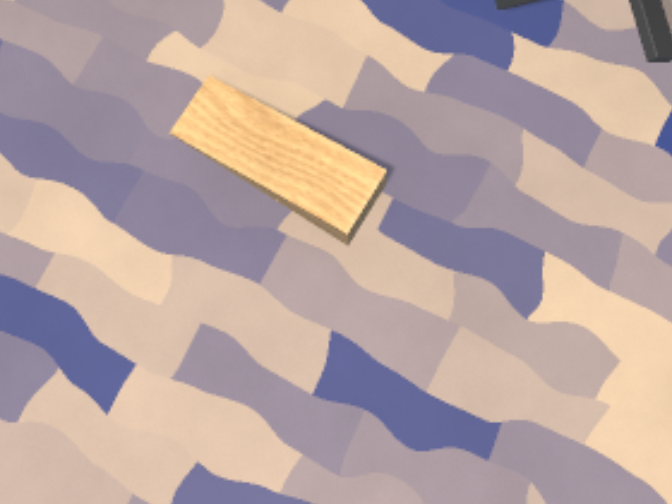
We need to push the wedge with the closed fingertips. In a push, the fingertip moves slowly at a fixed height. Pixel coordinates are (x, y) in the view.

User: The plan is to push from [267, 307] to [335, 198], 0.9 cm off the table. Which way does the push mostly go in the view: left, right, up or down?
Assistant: up

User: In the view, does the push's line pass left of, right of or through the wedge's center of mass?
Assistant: Right of it

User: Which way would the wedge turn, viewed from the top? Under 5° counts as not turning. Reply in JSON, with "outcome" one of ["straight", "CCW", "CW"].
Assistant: {"outcome": "CCW"}
